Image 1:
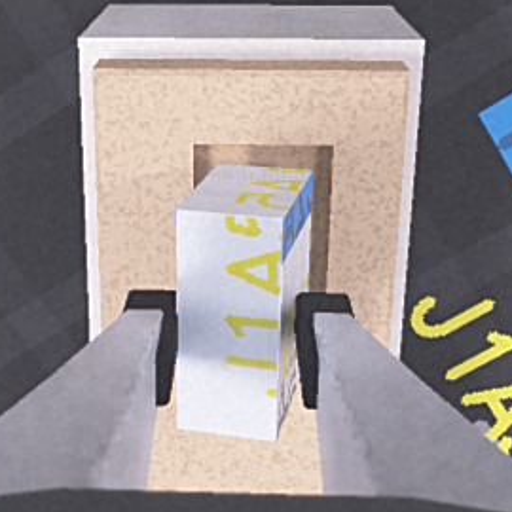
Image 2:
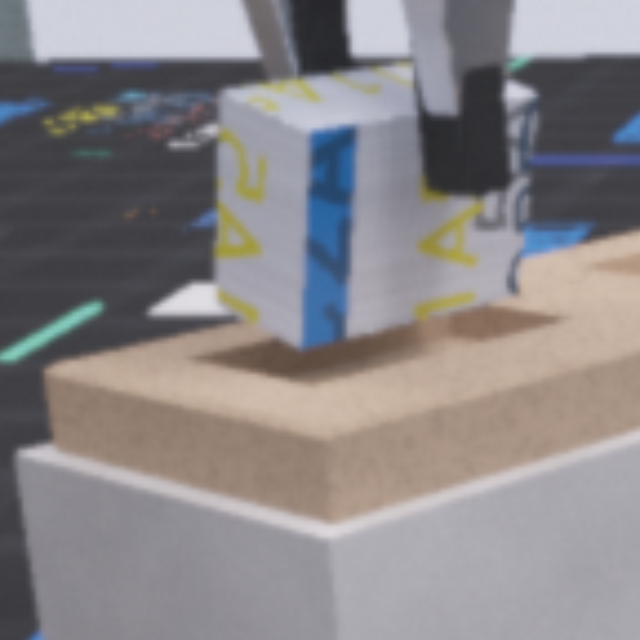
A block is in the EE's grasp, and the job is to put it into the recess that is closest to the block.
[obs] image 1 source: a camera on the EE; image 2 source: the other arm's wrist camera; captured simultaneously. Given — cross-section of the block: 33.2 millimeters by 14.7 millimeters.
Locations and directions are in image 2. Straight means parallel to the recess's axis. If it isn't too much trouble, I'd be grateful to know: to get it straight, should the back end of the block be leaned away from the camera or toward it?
Away
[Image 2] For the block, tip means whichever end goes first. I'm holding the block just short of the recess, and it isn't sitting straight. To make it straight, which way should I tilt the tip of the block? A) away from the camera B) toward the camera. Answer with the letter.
B
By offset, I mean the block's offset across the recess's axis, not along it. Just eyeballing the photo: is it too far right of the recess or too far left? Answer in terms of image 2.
It's too far left.
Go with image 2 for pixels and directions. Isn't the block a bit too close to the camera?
Yes
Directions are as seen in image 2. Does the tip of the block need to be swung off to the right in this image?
Yes.
